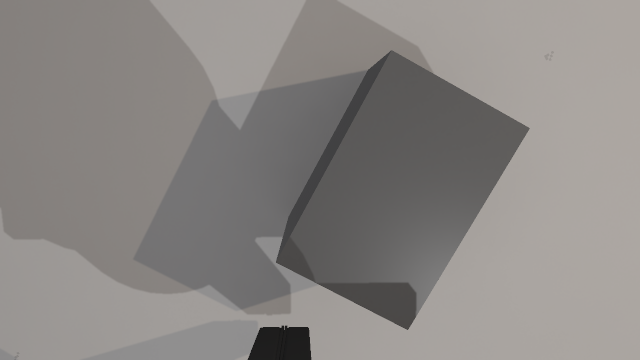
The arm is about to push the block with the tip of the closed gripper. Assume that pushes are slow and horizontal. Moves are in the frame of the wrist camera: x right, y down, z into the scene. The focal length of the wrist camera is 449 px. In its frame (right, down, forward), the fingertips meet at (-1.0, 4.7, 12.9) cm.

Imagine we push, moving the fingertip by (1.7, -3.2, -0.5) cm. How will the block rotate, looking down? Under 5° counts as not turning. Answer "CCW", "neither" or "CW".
neither

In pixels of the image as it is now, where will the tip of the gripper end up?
(343, 234)
